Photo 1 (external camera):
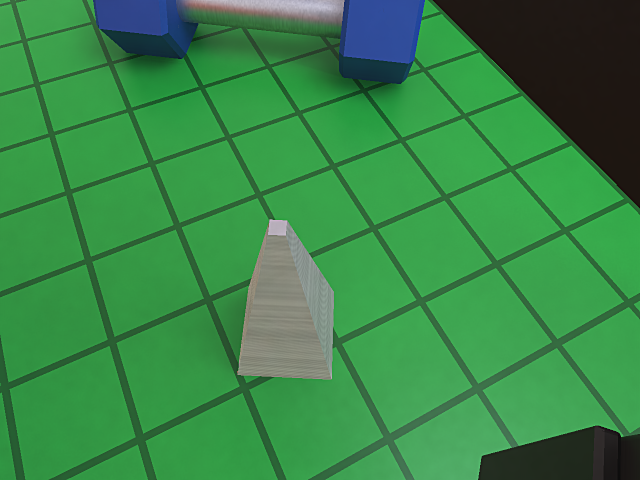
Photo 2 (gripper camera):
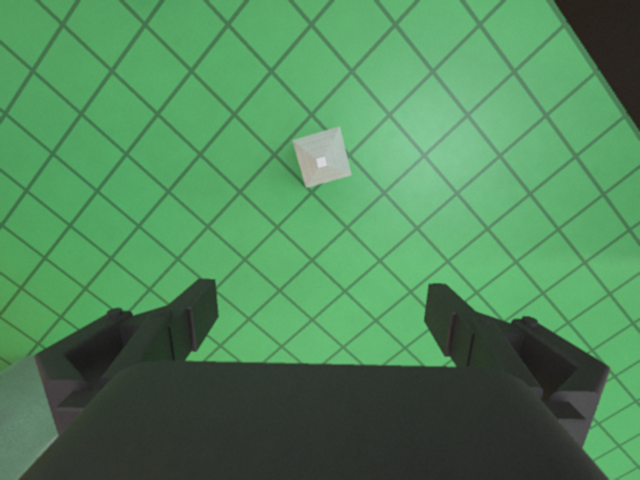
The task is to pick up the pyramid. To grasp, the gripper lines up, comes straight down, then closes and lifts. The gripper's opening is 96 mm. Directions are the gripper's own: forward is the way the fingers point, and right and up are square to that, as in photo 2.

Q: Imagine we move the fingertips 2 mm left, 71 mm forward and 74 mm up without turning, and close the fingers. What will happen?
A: A finger catches its edge, and pushes it aside.
